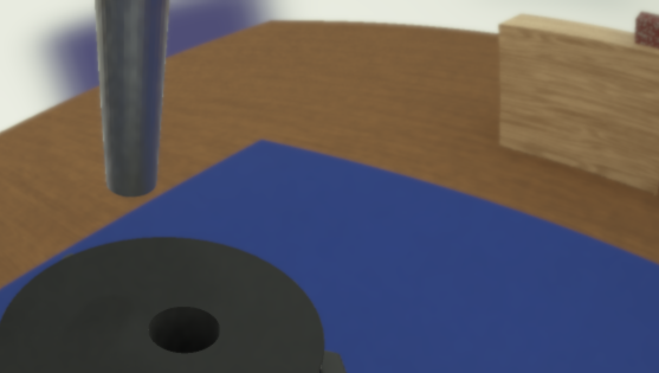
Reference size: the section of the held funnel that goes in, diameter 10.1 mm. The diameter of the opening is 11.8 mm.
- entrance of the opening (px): (184, 328)
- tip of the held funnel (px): (131, 182)
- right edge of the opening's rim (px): (219, 327)
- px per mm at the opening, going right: 6.1
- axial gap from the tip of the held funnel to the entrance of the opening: 21.2 mm
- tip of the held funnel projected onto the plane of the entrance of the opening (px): (137, 289)
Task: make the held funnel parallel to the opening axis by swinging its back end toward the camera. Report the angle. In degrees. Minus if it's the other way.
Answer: -11
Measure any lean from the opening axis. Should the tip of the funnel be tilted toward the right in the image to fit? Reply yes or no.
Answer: yes
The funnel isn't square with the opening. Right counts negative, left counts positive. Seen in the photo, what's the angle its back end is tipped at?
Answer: -3°
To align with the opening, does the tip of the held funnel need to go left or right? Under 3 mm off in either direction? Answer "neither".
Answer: right
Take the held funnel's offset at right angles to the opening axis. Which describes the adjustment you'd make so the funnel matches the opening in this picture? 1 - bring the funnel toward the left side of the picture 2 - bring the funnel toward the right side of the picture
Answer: 2
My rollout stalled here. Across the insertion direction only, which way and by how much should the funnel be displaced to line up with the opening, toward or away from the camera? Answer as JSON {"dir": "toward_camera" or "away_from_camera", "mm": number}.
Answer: {"dir": "toward_camera", "mm": 11.3}
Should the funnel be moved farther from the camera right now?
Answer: No
